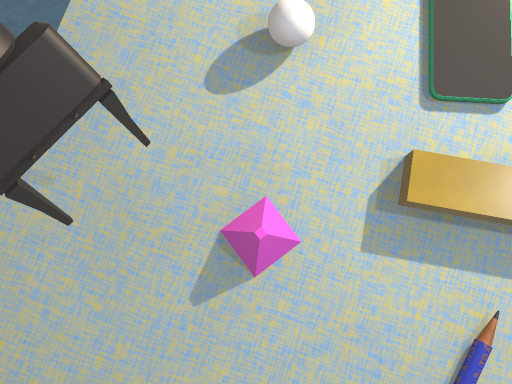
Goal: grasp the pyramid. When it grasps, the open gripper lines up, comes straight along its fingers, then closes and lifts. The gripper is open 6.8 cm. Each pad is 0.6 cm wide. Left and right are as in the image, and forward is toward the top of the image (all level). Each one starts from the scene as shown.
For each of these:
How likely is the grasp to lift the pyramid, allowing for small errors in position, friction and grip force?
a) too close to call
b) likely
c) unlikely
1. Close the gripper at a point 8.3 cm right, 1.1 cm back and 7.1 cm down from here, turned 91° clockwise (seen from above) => c
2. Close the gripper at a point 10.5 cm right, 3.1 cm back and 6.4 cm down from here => a
